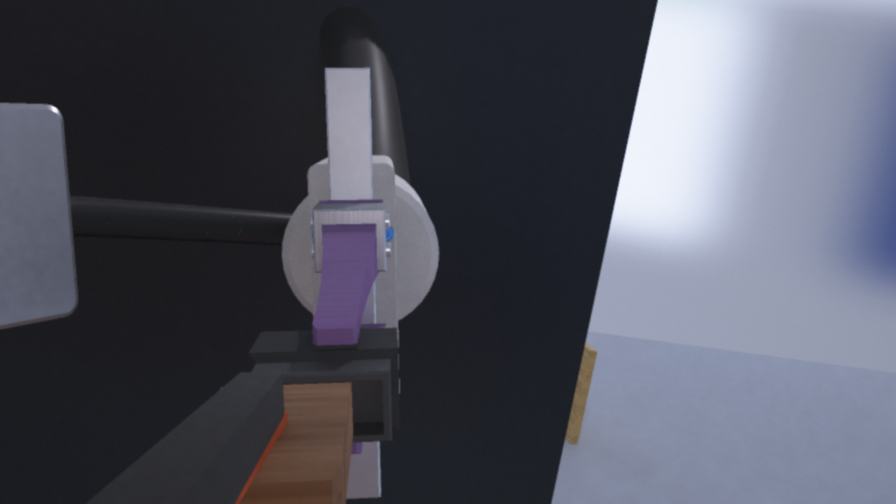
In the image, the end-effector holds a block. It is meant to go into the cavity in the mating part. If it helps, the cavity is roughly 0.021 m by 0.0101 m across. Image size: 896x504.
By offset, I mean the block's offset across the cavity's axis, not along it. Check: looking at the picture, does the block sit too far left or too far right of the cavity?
Too far left
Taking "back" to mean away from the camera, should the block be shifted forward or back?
back
